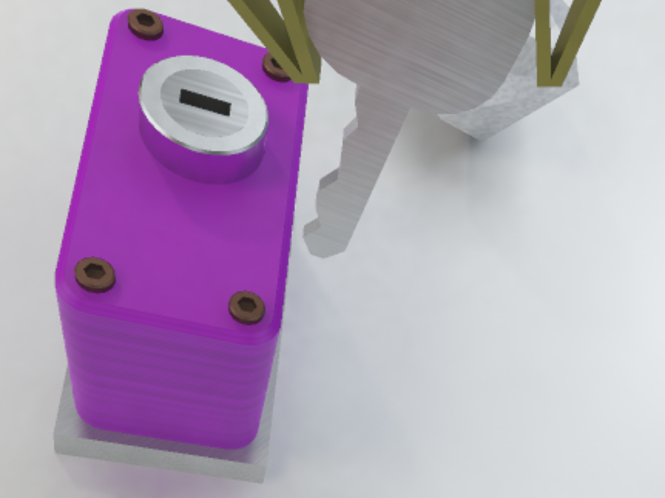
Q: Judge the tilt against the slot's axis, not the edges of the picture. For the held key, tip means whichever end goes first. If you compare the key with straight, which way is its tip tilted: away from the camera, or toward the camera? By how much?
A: Toward the camera, 7 degrees

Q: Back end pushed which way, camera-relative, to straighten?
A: Toward the camera.

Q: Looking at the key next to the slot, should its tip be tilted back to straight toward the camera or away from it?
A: Its tip should be tilted back away from the camera.

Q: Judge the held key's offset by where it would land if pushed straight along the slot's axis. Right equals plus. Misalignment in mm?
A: 19 mm

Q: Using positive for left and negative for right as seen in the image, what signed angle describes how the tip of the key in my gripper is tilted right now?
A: 7°

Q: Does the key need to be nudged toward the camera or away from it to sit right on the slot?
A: Away from it
